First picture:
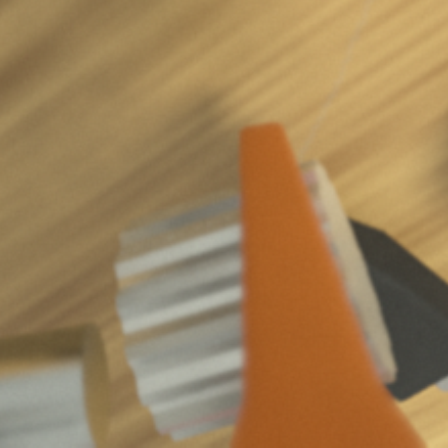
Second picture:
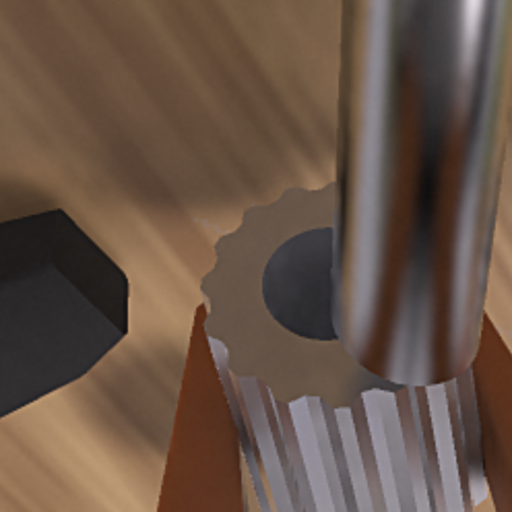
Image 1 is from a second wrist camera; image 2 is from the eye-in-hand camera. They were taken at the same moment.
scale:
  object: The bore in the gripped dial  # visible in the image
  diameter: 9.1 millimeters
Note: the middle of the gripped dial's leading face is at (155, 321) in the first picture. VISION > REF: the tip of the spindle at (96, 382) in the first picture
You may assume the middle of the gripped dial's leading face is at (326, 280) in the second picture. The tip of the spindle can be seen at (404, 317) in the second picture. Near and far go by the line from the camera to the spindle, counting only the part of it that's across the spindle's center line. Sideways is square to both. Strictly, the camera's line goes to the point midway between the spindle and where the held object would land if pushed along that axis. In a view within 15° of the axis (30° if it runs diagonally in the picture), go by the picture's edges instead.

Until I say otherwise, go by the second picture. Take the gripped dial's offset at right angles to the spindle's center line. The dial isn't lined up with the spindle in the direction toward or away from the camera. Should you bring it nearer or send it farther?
Nearer
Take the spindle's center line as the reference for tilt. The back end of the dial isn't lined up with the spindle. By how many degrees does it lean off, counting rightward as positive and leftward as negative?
+10°
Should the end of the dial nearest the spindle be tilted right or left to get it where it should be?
right
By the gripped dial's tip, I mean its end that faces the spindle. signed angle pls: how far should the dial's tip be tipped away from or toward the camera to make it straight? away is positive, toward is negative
+3°
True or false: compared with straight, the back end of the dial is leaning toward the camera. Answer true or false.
false
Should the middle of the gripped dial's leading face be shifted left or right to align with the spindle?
right
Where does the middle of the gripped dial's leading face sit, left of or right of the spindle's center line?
left
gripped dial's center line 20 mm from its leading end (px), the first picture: (350, 261)
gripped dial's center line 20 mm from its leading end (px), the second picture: (366, 459)
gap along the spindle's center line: 4.5 mm
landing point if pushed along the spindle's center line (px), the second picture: (327, 232)
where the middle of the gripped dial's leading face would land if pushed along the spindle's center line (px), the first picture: (110, 328)
